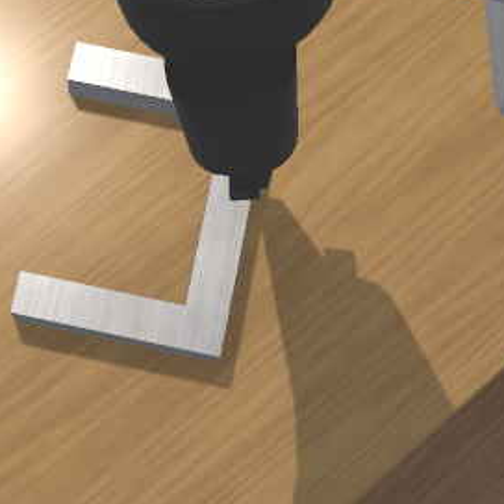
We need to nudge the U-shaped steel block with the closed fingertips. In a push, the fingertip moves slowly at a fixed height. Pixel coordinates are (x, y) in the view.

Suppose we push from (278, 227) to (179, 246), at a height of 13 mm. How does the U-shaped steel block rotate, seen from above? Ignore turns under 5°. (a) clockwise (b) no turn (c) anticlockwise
a
